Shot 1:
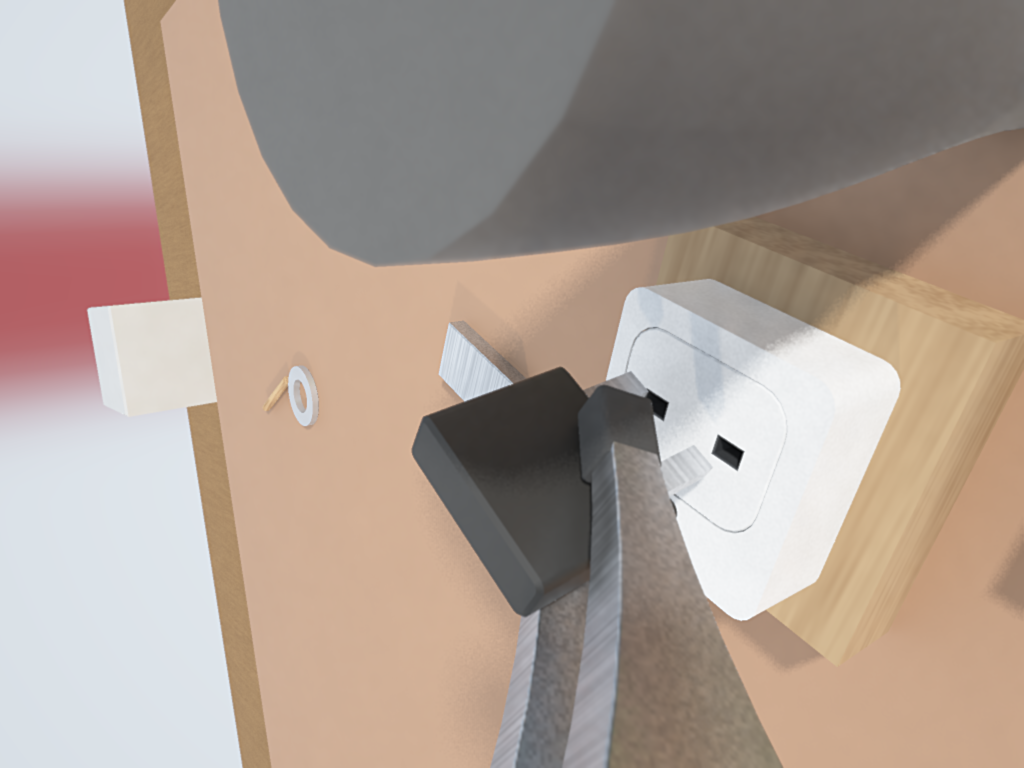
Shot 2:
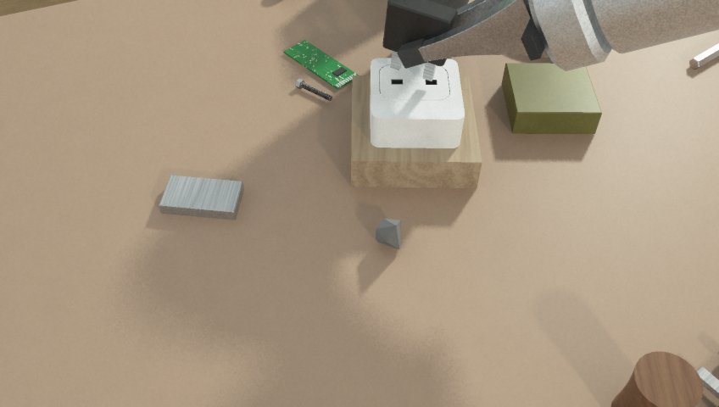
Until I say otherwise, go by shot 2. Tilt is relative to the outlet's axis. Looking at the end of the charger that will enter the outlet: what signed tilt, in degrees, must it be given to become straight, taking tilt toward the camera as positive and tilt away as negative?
7°
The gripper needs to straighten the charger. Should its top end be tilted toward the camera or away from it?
away
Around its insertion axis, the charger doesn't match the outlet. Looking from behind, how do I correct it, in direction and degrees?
Counter-clockwise by 22°
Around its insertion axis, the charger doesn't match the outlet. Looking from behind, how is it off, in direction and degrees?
Clockwise by 22°
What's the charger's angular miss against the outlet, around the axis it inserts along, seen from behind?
22 degrees clockwise
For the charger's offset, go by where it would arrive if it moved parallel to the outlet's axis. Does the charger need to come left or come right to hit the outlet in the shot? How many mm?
Right, 2.0 mm
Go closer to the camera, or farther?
Closer.
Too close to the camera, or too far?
Too far.
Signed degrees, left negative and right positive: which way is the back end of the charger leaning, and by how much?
+3°
